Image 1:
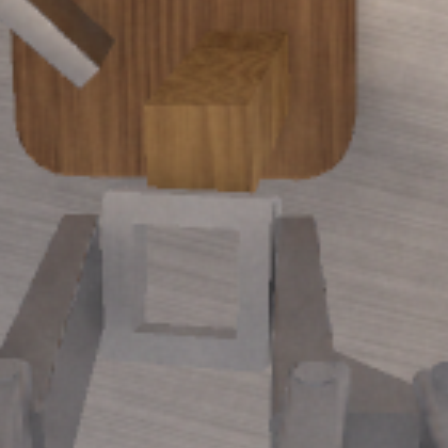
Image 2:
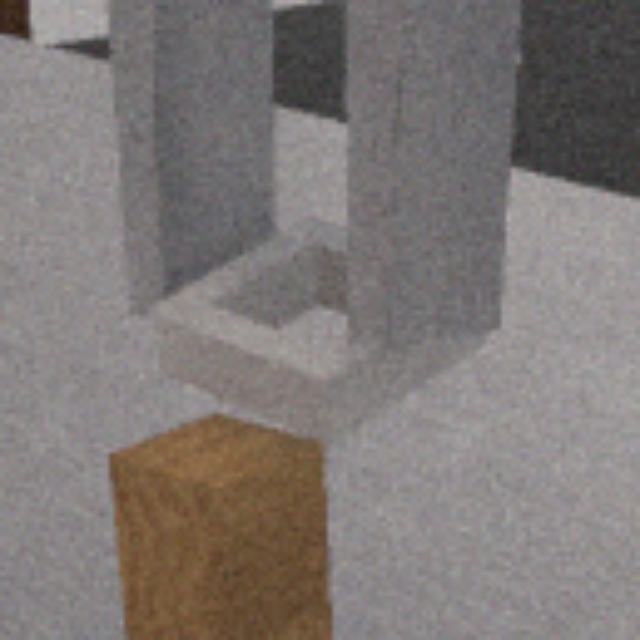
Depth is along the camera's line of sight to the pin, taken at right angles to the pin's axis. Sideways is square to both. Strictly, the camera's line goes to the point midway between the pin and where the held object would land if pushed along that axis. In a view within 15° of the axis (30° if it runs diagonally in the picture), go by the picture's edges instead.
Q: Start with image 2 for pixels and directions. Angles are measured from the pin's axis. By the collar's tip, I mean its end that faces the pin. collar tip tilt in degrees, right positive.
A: 3
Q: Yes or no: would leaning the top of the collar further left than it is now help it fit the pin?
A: no
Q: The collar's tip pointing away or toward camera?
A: away
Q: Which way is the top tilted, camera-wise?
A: Toward the camera.
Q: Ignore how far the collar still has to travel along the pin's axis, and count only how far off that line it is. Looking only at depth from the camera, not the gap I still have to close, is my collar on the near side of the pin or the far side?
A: It's on the far side.
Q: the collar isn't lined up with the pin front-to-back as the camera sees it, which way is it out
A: back, away from the camera
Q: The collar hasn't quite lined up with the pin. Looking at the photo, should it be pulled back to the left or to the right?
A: It should be pulled back to the left.
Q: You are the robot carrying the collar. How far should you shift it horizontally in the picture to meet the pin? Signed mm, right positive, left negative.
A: -11.3 mm
